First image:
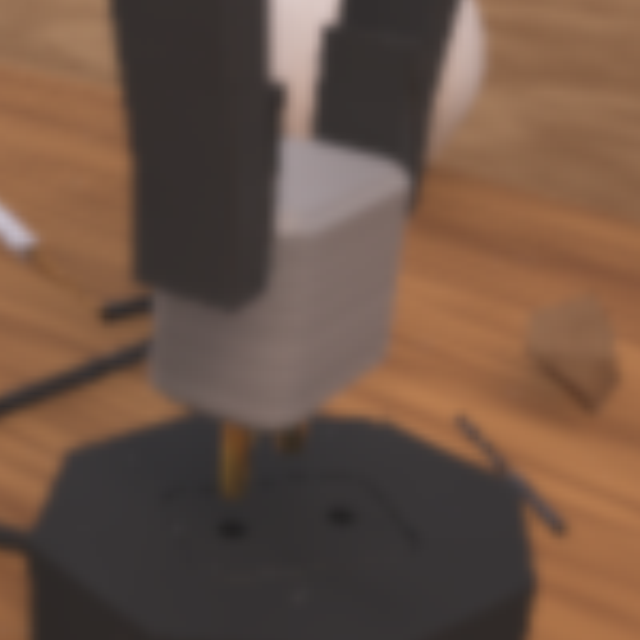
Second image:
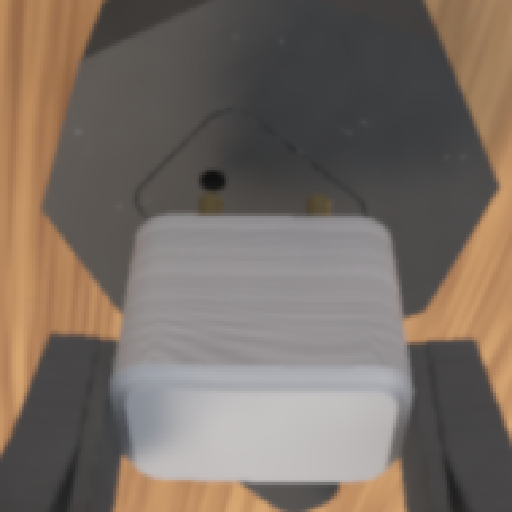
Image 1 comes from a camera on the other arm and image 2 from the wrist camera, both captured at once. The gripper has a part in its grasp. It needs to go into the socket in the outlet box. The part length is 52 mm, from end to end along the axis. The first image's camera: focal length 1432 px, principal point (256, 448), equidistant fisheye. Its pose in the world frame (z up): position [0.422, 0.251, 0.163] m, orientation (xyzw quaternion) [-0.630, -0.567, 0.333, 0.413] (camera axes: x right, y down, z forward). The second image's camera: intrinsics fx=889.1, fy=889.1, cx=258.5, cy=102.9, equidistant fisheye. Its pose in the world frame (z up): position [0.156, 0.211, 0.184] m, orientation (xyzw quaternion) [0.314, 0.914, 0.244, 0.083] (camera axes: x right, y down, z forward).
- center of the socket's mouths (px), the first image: (287, 523)
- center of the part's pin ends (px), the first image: (262, 472)
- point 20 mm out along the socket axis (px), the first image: (294, 412)
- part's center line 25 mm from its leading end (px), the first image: (276, 334)
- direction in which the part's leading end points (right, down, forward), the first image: [-0.09, 0.88, 0.47]
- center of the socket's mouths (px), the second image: (251, 208)
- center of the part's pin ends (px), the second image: (264, 201)
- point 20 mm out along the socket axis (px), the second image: (250, 278)
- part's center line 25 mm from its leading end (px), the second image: (262, 301)
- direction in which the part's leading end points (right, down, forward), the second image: [0.01, -0.54, 0.84]
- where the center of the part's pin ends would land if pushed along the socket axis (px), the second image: (264, 180)
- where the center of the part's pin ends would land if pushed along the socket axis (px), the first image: (260, 506)
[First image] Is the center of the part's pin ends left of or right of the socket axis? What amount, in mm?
5 mm left
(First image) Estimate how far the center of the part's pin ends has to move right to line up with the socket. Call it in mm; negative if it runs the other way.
5
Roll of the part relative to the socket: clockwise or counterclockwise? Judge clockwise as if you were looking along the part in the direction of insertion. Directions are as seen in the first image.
counterclockwise
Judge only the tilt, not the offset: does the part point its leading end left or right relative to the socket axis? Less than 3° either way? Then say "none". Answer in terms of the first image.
none
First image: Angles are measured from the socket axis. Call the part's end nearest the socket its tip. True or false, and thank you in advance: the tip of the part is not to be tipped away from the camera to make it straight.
True
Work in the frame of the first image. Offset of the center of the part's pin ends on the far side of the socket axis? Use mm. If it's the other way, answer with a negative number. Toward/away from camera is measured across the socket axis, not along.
5
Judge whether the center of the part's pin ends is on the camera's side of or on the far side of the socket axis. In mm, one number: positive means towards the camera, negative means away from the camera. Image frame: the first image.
-5
